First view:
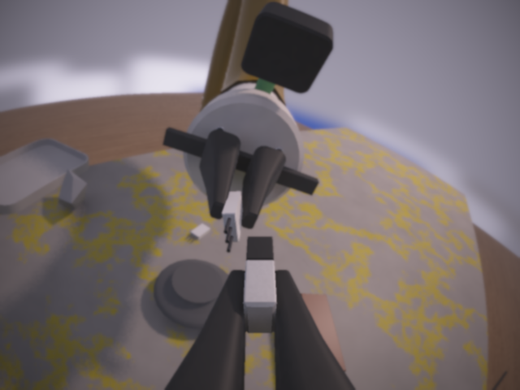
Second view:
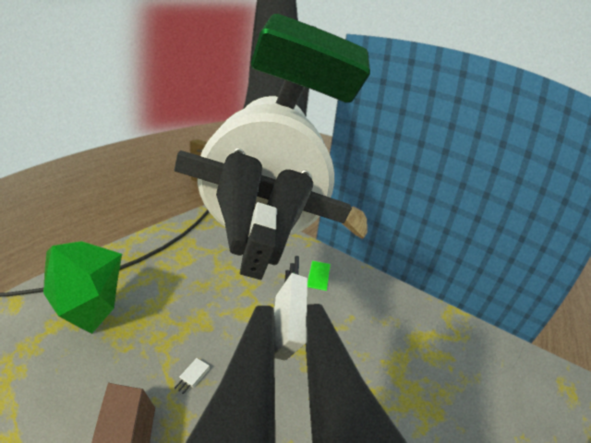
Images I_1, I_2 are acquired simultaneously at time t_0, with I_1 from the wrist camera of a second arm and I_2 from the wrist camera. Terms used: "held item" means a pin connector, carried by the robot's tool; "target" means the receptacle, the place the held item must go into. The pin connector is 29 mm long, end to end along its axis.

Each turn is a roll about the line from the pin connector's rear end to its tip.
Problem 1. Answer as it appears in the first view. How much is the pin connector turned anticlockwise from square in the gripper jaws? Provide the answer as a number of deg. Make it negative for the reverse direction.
25
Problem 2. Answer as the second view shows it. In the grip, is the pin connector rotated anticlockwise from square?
No
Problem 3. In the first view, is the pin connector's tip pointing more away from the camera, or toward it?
Toward
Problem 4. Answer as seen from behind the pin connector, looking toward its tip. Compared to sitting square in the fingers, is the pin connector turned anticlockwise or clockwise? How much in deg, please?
25 degrees clockwise
